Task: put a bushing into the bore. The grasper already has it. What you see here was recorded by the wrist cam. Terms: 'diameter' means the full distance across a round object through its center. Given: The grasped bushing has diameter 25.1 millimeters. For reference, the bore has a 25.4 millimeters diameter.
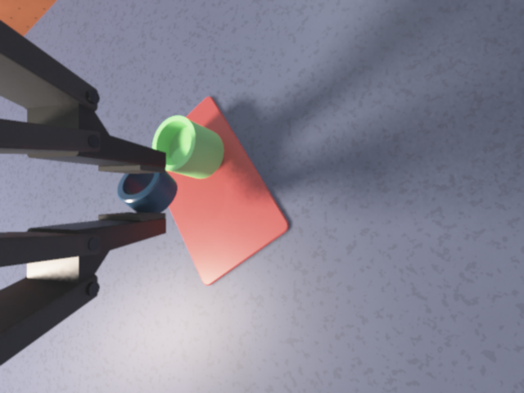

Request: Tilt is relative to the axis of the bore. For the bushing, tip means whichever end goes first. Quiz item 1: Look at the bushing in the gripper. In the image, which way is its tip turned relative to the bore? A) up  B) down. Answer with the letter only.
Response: B
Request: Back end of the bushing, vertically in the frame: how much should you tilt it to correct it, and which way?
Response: 26°, down
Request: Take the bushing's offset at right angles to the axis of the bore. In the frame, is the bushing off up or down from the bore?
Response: down
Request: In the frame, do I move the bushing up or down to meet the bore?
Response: up
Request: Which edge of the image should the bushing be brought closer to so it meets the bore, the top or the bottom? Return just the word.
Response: top
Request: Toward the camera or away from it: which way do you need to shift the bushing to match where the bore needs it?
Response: Away
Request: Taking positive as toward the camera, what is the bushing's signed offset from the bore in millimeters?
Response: +7.2 mm
